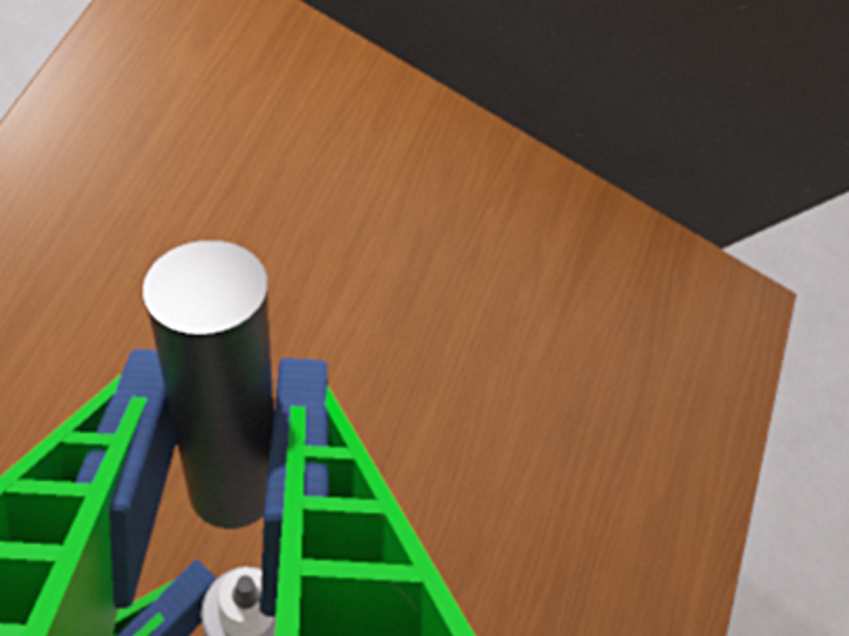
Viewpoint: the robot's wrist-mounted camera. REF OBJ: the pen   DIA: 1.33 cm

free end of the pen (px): (245, 583)
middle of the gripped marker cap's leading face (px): (233, 487)
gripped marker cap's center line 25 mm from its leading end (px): (223, 411)
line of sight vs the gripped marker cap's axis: 29°
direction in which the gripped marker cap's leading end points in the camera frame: [0.00, 0.69, 0.72]
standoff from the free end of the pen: 43.7 mm
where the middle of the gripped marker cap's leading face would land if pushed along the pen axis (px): (237, 578)
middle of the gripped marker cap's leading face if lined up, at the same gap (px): (242, 493)

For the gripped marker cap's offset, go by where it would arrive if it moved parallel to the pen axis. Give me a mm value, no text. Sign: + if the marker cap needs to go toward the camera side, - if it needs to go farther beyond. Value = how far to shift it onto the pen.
1.3

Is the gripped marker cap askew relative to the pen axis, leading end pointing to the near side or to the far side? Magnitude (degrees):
2° to the near side

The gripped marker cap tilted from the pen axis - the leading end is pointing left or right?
right

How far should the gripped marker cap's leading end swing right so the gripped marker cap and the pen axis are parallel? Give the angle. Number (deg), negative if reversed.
-2
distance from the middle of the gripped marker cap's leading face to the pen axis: 2.1 mm
